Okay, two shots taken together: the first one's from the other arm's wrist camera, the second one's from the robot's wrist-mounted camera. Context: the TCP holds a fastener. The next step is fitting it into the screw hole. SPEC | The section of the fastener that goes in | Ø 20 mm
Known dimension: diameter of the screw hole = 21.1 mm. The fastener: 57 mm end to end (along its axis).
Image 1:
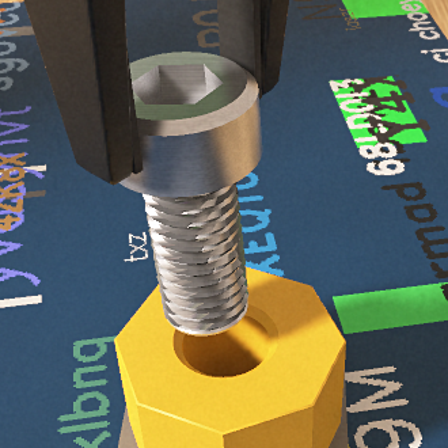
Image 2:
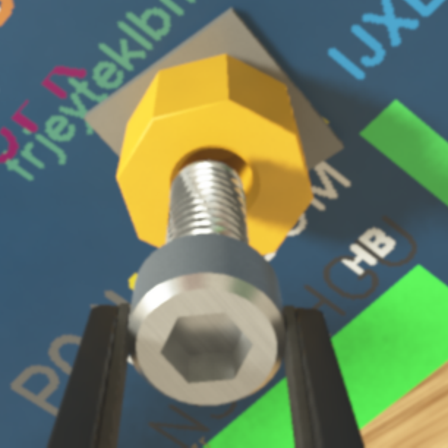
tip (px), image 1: (207, 308)
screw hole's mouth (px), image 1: (225, 337)
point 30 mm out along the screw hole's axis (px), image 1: (219, 241)
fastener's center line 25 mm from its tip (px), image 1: (194, 221)
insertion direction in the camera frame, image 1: [-0.02, 0.74, 0.67]
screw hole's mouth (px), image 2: (214, 184)
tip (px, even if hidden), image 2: (207, 192)
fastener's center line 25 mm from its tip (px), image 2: (207, 248)
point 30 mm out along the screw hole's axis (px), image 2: (215, 254)
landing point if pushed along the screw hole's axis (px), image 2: (207, 173)
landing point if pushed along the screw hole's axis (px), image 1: (209, 335)

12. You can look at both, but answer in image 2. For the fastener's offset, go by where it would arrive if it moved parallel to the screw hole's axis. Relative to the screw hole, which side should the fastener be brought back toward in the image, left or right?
Right

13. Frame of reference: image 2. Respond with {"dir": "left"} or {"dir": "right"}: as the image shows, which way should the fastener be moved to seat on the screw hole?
{"dir": "right"}

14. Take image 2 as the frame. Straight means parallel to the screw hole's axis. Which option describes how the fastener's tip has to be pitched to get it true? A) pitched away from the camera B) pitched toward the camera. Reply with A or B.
B

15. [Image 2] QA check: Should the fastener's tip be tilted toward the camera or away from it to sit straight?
The tip should be tilted 3° toward the camera.

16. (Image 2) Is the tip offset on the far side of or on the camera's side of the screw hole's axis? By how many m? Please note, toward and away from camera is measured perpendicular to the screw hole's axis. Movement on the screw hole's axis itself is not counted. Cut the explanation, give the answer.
0.0035 m to the camera's side

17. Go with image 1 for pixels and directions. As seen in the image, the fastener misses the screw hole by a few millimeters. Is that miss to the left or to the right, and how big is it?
To the left, 3.9 mm

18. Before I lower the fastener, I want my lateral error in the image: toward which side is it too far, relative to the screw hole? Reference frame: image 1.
The left.
